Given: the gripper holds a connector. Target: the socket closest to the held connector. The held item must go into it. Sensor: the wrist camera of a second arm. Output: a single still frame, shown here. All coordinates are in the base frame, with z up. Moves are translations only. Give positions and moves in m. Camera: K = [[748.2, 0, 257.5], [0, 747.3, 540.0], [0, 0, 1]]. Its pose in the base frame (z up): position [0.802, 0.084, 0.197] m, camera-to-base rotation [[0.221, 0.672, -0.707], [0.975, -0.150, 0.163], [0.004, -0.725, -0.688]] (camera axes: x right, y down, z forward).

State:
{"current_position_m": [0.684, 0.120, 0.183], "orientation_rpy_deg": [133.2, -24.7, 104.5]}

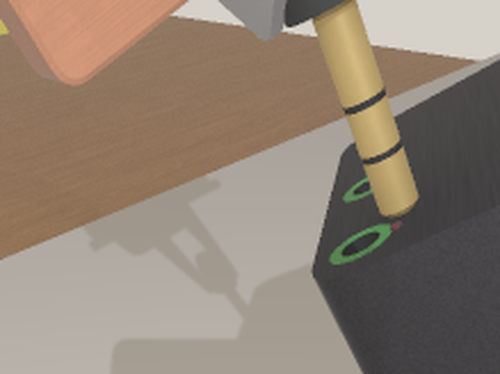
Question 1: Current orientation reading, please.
[133.2, -24.7, 104.5]
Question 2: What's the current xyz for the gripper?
[0.684, 0.120, 0.183]
